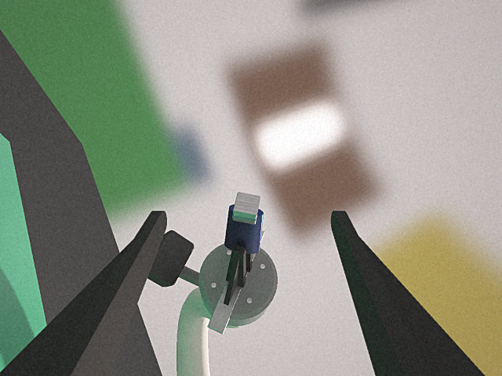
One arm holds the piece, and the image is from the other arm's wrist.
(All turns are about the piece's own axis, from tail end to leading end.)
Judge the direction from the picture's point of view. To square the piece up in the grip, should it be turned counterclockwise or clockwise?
clockwise
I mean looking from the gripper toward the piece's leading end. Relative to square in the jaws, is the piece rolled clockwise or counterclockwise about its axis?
clockwise
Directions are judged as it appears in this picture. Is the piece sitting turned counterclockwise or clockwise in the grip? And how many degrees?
counterclockwise, 11°
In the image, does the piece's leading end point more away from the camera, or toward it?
toward
